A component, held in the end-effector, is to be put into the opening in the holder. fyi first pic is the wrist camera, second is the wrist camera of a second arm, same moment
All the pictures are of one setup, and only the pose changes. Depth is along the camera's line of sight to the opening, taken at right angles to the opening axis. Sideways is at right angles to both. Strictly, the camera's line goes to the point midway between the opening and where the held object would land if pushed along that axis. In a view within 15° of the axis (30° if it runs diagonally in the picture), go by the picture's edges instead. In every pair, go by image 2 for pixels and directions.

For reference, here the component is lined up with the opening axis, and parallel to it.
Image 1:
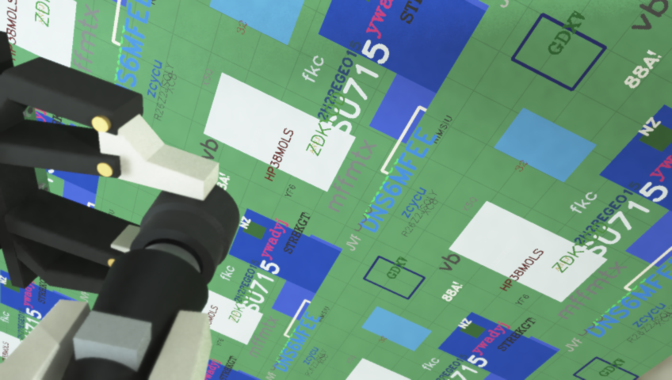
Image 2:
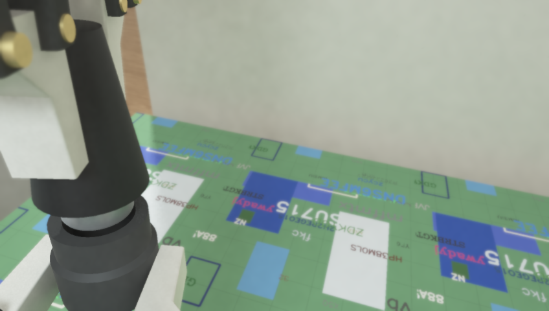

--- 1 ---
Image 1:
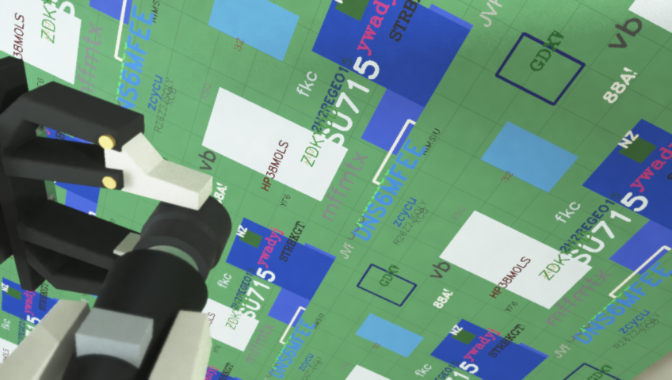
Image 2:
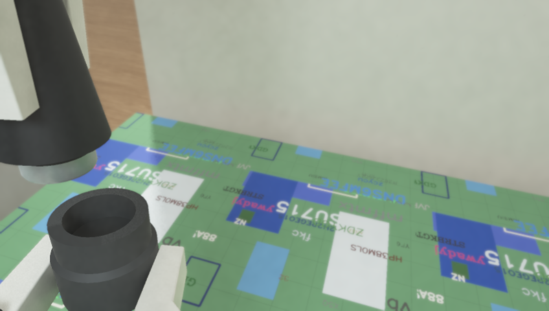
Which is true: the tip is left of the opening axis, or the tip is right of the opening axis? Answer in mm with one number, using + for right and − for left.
-6.6
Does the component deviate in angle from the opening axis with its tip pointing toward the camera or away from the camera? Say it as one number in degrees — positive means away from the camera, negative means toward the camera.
-2
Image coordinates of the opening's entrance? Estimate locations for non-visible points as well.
[99, 214]
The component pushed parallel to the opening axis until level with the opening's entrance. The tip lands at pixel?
[69, 201]

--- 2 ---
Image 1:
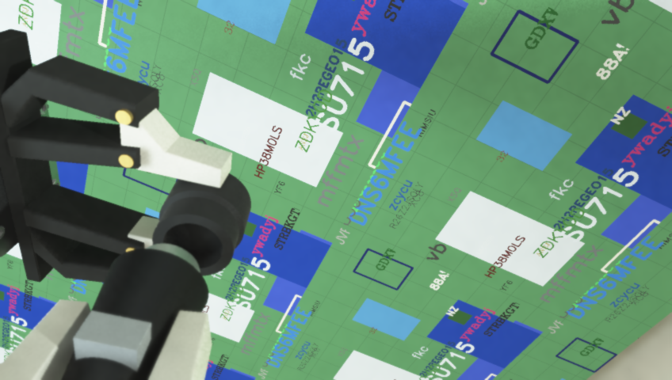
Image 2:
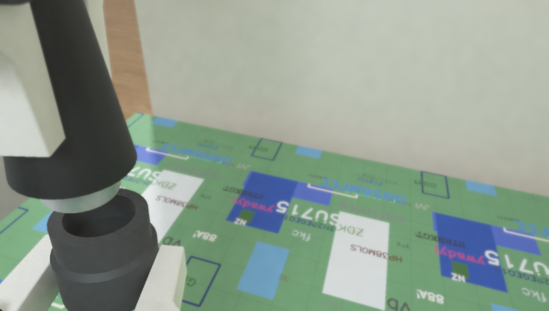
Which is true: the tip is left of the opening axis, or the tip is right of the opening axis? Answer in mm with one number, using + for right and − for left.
-2.8
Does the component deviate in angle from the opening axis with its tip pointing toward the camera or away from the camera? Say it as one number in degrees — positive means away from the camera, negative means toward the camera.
3
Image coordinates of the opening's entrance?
[99, 214]
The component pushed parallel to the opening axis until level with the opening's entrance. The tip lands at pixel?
[90, 223]

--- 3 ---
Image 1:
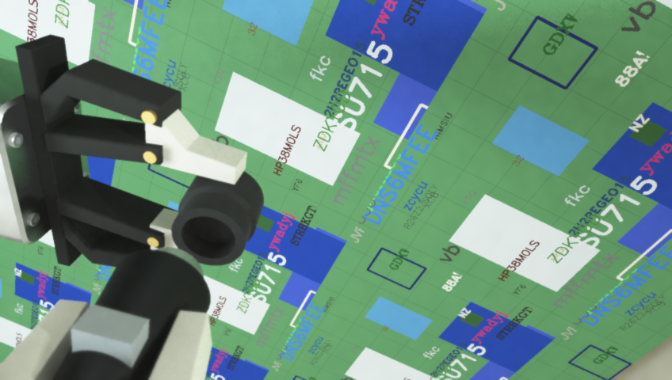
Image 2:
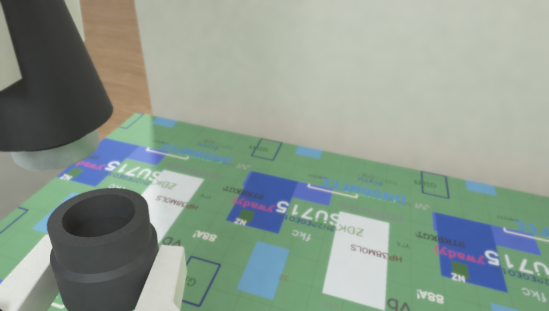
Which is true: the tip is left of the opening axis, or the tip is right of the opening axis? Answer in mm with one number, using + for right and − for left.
-5.7
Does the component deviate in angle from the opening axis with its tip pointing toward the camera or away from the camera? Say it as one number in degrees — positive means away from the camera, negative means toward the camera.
1
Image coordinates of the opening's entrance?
[99, 214]
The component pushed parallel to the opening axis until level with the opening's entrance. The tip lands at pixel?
[77, 221]
